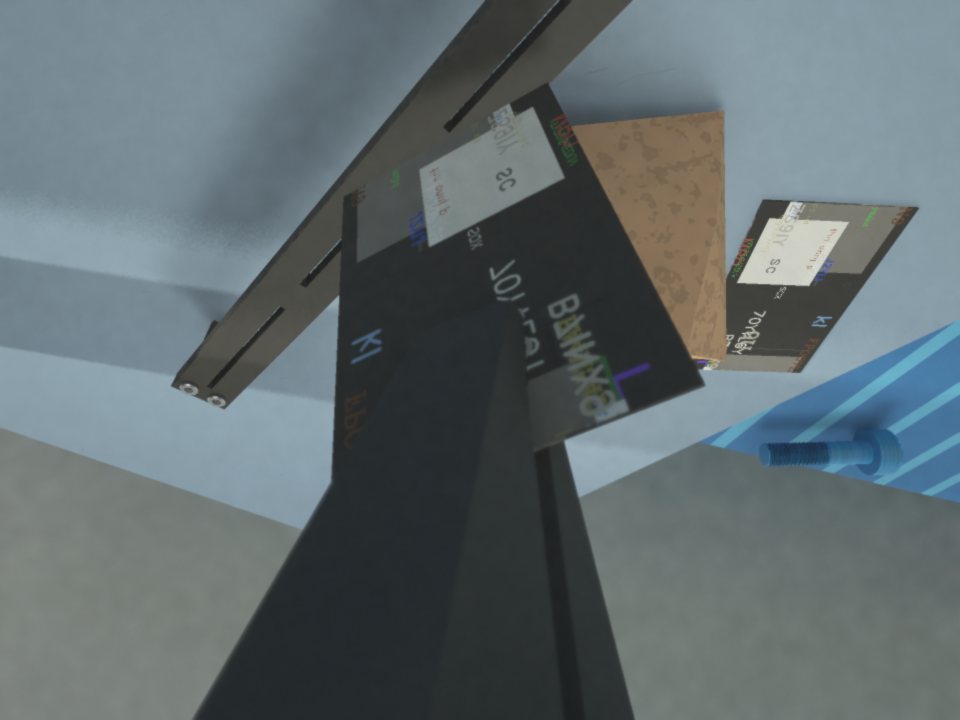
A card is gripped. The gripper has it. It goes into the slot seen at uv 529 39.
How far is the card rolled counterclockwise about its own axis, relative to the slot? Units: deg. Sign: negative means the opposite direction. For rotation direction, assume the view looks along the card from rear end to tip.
-20
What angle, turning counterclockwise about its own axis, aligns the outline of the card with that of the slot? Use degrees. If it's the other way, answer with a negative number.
20
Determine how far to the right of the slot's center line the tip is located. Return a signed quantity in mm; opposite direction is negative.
-20.0
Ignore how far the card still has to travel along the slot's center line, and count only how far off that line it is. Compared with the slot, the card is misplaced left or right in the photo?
Left
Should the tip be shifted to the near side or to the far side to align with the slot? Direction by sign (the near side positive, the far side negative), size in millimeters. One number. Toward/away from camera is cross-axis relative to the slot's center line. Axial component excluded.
18.9
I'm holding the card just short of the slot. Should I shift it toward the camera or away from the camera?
I should shift it toward the camera.
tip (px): (441, 143)
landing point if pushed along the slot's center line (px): (442, 126)
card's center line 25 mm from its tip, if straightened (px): (435, 203)
